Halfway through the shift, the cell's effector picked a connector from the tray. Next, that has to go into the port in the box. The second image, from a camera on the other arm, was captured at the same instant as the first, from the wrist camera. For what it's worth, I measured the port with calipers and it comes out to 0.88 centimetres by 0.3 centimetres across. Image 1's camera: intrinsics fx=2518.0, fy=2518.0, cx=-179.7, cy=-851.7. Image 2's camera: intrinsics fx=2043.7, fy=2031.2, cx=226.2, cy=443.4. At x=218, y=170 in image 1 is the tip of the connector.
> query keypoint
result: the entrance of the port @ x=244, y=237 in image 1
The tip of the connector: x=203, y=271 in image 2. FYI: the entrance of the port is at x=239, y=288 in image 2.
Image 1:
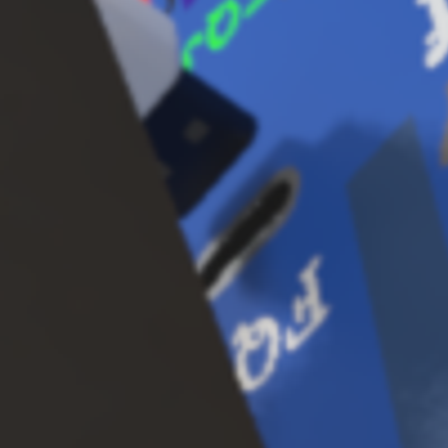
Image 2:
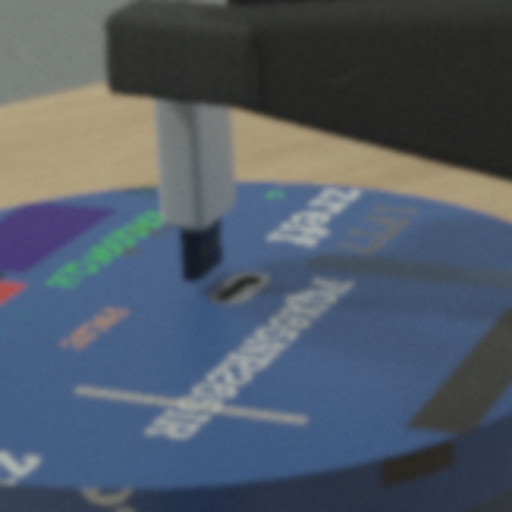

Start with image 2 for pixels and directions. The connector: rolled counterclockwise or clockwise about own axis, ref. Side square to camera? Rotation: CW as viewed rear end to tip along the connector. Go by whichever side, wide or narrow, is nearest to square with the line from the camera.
Clockwise
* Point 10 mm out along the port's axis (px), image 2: x=235, y=207
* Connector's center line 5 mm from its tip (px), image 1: x=153, y=124
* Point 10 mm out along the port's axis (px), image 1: x=110, y=142

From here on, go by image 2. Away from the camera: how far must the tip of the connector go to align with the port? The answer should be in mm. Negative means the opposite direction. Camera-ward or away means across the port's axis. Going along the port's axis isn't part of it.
-2.2

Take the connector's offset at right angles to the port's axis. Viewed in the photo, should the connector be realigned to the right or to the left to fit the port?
Right
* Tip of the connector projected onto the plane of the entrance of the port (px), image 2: x=203, y=283
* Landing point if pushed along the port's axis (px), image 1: x=239, y=185

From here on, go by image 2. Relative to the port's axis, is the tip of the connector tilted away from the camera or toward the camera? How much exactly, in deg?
0°
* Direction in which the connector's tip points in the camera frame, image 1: [0.80, 0.59, 0.08]

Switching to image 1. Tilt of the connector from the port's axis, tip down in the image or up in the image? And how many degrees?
0°
